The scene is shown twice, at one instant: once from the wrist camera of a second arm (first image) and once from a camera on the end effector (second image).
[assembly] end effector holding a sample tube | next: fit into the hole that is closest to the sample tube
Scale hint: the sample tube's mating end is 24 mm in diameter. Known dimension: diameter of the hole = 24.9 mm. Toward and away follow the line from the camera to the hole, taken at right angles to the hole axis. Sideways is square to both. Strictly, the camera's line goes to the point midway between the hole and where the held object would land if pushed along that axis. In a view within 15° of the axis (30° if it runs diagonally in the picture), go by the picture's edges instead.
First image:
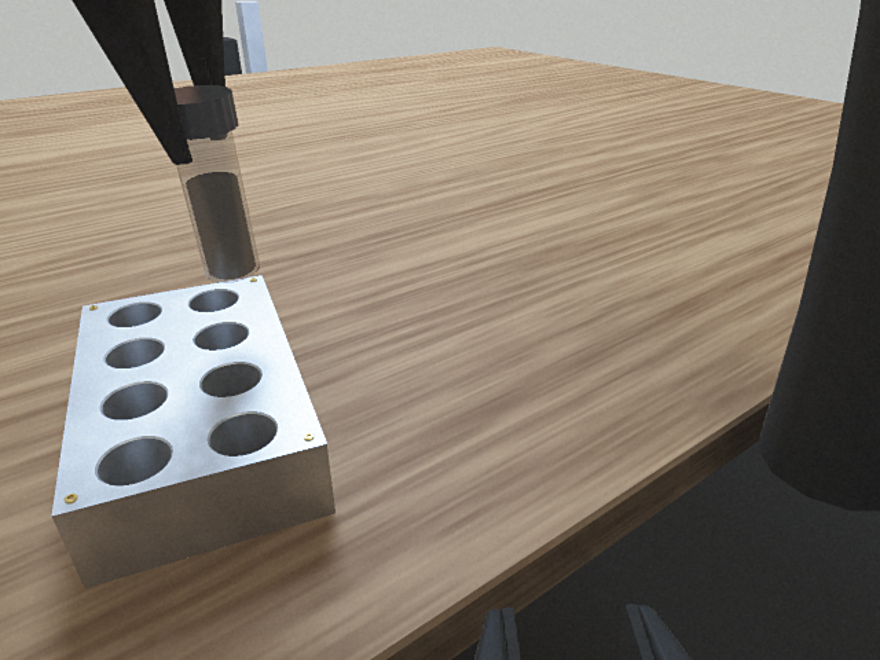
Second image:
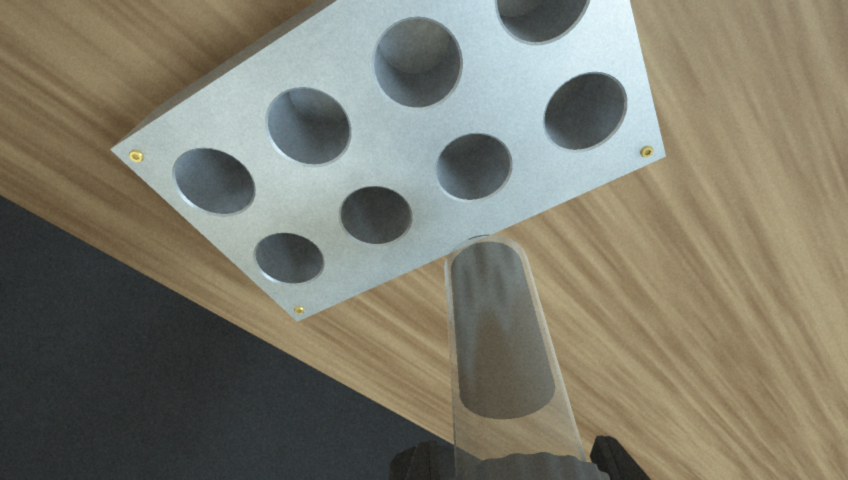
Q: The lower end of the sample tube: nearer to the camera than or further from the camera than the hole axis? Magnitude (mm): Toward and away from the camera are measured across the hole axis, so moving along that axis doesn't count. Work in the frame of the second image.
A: 11.7 mm further
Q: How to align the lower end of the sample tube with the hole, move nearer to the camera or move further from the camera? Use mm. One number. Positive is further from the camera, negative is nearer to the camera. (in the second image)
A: -11.7
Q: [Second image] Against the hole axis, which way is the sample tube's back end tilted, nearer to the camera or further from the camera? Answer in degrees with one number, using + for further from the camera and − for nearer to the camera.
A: -2
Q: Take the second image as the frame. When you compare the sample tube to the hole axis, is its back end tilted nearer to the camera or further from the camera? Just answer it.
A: nearer
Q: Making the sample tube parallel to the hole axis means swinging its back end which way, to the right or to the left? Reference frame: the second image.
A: right
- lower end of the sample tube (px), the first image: [233, 271]
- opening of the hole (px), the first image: [221, 335]
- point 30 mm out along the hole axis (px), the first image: [209, 279]
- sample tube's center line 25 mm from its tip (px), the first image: [221, 219]
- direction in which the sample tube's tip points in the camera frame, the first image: [0.03, 0.83, 0.56]
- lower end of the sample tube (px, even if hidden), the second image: [485, 265]
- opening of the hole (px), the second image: [473, 169]
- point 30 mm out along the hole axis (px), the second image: [487, 221]
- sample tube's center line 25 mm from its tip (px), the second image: [496, 331]
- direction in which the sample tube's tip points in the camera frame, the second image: [0.00, -0.59, 0.80]
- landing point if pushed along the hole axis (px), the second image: [469, 200]
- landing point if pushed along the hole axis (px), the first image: [246, 337]
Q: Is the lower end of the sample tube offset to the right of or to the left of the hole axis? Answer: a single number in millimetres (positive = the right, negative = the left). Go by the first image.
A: 10.8
